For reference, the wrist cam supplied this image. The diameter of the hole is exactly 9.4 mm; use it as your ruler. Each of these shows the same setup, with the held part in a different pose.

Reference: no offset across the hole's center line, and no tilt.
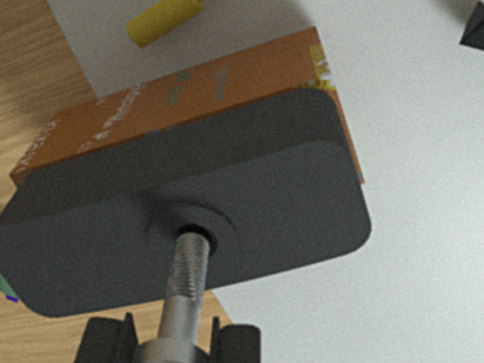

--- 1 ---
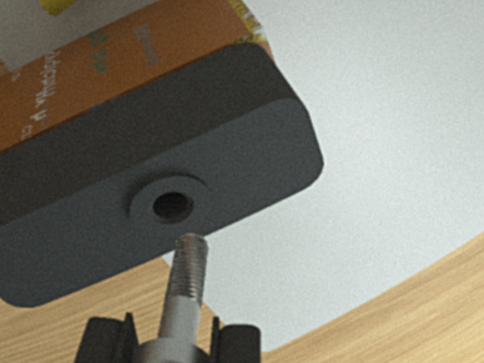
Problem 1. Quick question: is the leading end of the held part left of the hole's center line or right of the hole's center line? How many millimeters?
right, 2.2 mm
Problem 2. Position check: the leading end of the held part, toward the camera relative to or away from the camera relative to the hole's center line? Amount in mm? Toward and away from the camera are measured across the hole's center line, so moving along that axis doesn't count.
away, 0.3 mm
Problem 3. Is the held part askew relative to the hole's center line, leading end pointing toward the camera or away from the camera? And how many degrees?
away, 13.3 deg
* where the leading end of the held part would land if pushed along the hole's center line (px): [180, 206]

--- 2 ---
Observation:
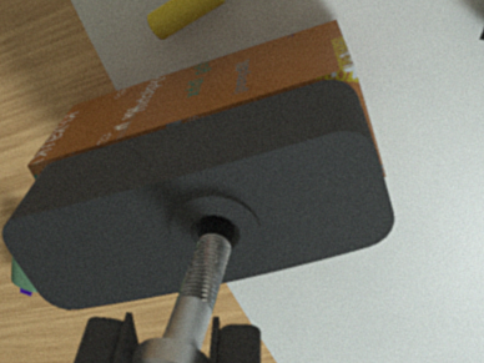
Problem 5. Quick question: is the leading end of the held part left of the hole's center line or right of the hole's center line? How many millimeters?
right, 0.3 mm
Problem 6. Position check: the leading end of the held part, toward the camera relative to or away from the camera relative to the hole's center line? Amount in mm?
away, 1.9 mm
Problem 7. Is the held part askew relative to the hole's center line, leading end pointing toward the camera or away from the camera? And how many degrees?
toward, 1.5 deg
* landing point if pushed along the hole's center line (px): [215, 240]

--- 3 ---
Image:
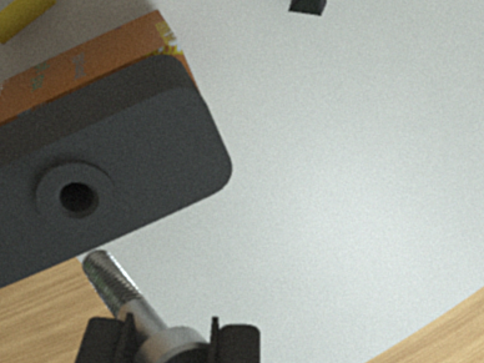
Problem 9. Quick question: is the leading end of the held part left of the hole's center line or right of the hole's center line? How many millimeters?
right, 3.9 mm
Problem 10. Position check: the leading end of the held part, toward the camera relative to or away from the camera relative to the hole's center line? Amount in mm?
away, 6.0 mm
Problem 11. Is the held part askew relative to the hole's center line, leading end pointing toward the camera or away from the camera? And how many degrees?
away, 4.0 deg
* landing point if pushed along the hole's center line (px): [92, 218]

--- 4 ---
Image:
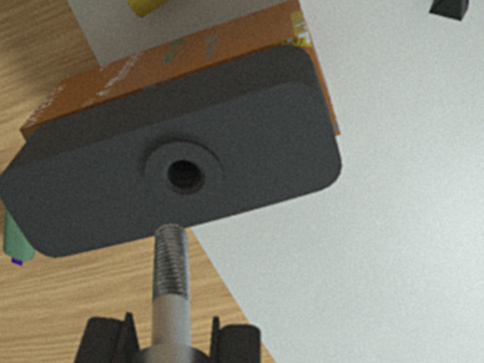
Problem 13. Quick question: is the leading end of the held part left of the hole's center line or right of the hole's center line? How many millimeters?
right, 0.4 mm
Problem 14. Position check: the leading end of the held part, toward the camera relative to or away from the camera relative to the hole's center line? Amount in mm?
away, 1.4 mm
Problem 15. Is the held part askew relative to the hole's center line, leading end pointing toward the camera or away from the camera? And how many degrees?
toward, 4.1 deg
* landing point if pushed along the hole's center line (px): [184, 181]

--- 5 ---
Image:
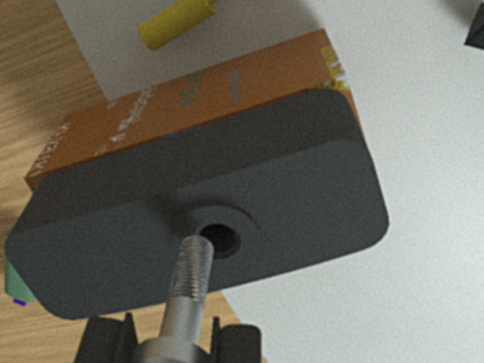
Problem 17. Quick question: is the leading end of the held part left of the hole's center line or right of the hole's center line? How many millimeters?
left, 4.6 mm
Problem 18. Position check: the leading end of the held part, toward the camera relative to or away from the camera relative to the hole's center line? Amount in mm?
toward, 0.3 mm
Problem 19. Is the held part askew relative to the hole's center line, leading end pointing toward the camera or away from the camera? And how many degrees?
away, 1.1 deg
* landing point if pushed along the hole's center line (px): [198, 238]

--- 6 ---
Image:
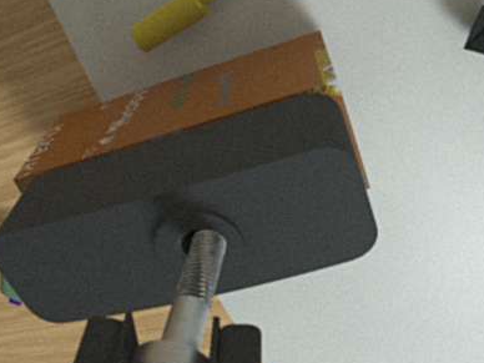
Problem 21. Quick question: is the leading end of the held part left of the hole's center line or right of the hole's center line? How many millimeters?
right, 2.1 mm
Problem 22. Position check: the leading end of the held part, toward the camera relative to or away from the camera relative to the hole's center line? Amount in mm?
toward, 3.1 mm
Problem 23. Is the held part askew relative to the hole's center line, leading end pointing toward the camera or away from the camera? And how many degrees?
toward, 3.8 deg
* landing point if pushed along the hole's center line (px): [209, 240]

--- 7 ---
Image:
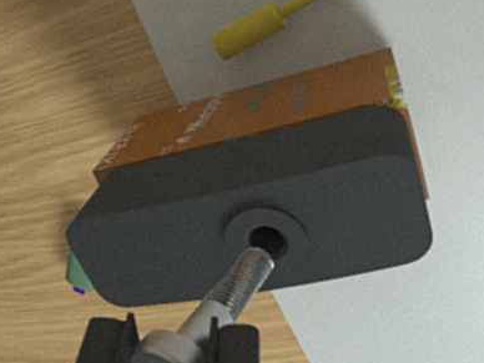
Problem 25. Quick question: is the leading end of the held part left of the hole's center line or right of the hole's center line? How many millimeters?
left, 0.8 mm
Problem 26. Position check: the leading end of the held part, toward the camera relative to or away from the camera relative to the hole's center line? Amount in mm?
toward, 3.7 mm
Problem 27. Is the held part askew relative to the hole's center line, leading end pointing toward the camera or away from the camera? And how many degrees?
away, 0.2 deg
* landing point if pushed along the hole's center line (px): [265, 231]
